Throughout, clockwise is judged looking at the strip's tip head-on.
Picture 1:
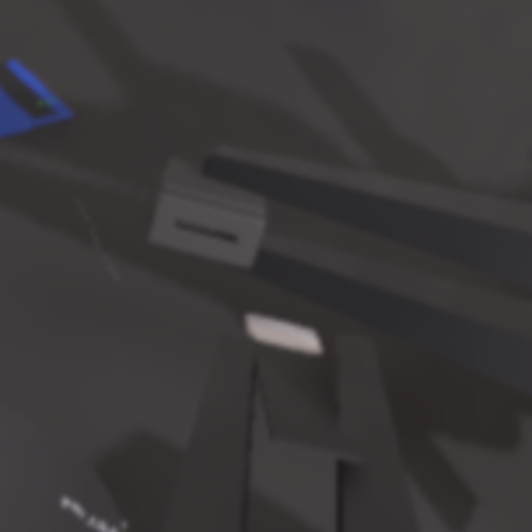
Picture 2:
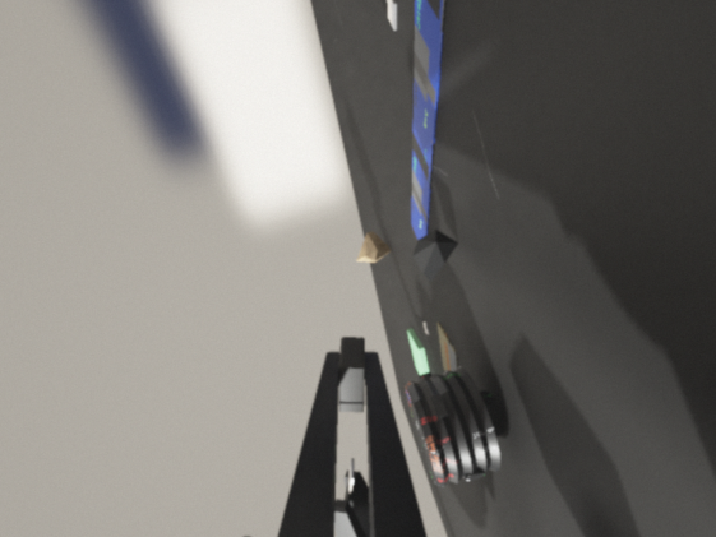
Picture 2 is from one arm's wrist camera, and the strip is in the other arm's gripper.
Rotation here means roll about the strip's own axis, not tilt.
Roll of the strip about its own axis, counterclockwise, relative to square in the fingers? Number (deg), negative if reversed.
16
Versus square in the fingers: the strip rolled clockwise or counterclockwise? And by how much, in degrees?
16° counterclockwise
